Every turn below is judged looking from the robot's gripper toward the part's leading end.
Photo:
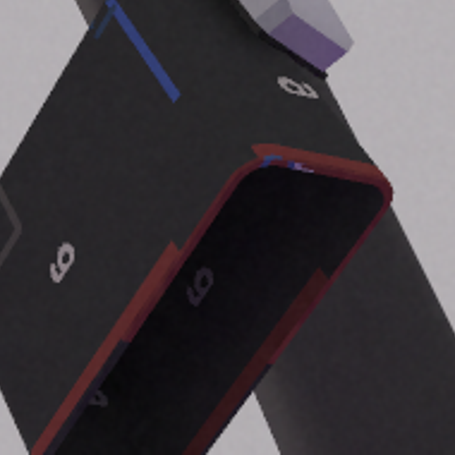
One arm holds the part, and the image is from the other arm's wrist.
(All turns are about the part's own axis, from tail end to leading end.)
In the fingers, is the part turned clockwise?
yes
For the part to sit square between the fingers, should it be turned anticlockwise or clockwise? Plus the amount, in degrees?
20° anticlockwise
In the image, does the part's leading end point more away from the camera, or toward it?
toward
